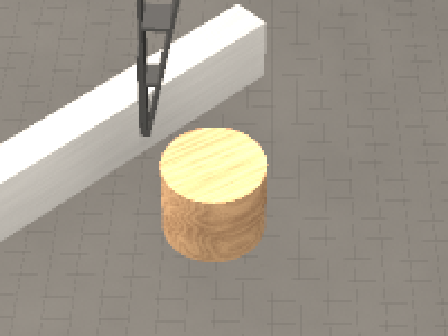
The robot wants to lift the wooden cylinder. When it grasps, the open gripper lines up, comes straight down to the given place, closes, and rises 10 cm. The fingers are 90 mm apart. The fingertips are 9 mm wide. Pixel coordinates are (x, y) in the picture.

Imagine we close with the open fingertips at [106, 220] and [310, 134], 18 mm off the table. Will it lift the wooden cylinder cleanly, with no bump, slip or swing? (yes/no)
yes
